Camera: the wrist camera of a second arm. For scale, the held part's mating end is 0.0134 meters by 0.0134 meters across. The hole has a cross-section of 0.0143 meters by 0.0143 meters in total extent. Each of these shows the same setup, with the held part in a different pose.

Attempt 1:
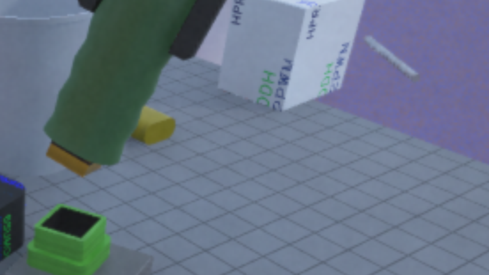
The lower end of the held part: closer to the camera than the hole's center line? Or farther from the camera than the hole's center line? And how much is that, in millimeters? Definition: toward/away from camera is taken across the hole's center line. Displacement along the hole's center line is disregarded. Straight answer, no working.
2.8 mm farther
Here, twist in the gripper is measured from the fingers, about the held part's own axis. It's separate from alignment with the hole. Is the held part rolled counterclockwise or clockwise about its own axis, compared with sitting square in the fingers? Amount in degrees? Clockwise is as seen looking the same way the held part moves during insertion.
1° counterclockwise
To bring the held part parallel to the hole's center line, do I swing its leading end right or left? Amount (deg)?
21° right
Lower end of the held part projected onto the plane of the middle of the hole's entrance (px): [69, 217]
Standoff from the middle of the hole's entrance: 18.8 mm

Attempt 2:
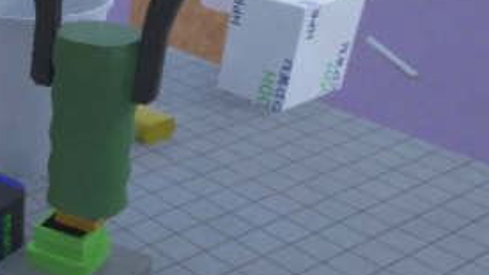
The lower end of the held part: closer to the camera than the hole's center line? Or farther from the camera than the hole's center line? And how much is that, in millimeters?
1.6 mm closer
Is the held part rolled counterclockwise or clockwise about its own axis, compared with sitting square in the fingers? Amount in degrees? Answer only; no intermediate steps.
4° clockwise
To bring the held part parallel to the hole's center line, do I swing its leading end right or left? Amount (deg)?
0°
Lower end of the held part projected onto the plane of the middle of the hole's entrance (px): [84, 225]
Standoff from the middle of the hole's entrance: 2.5 mm

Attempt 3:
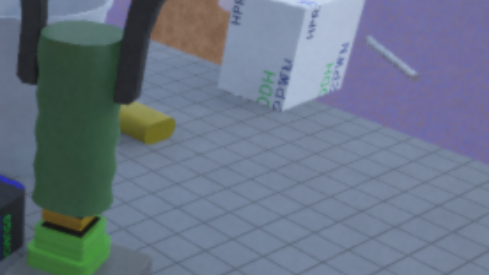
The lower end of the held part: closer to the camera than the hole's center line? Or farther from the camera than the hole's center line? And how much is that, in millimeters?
0.0 mm
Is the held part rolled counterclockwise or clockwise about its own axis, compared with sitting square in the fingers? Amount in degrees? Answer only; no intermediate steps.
0°
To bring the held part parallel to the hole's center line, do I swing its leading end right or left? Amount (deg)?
0°
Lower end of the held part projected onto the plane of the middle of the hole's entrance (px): [70, 221]
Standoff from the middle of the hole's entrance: 2.0 mm

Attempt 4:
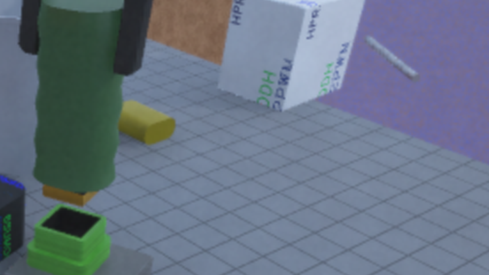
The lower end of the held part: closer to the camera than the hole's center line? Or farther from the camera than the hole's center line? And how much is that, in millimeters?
0.3 mm closer
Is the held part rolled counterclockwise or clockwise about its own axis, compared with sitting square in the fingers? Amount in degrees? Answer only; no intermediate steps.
4° counterclockwise
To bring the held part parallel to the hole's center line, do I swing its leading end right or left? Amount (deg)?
0°
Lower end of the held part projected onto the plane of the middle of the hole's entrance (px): [70, 222]
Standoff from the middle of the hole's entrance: 10.2 mm

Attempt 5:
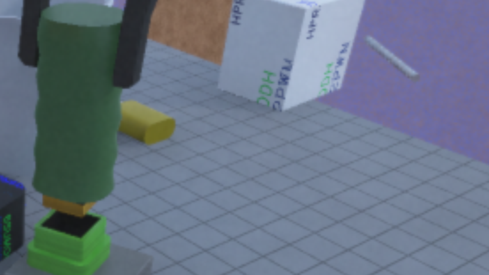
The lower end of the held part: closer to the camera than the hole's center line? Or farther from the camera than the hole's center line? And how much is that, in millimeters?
0.2 mm closer
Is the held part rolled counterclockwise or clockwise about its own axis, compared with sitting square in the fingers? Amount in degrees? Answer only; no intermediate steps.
6° counterclockwise
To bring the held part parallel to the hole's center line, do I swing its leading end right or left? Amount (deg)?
0°
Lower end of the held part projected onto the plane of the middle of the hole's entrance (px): [70, 222]
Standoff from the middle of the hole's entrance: 6.8 mm
